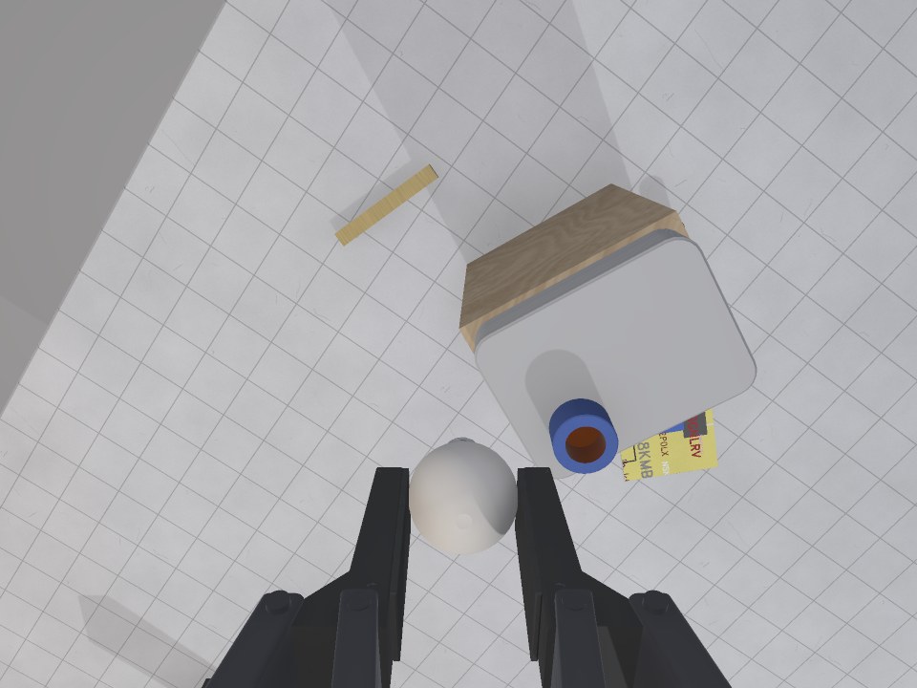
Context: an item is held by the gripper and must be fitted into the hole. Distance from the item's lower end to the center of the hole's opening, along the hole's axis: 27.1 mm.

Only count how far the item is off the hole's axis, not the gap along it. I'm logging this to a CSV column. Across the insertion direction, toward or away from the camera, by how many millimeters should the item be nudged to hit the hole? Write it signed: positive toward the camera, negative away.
-14.8
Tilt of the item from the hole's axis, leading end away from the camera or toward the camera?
Away
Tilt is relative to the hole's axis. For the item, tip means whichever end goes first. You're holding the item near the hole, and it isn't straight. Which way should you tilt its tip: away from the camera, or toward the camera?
toward
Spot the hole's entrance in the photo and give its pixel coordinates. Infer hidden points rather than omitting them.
(585, 445)
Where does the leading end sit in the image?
(461, 456)
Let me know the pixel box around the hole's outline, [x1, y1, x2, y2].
[565, 426, 605, 463]
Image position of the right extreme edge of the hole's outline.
(605, 442)
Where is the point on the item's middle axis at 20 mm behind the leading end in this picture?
(462, 484)
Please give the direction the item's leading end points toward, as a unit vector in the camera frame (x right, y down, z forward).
[0.00, -0.19, 0.98]
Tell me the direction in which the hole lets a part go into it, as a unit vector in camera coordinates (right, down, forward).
[0.04, -0.29, 0.96]
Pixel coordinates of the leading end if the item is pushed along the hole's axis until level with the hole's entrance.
(464, 418)
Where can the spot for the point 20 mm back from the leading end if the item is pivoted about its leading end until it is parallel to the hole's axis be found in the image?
(459, 491)
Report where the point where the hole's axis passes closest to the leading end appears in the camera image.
(599, 486)
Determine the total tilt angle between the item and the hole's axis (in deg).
6°
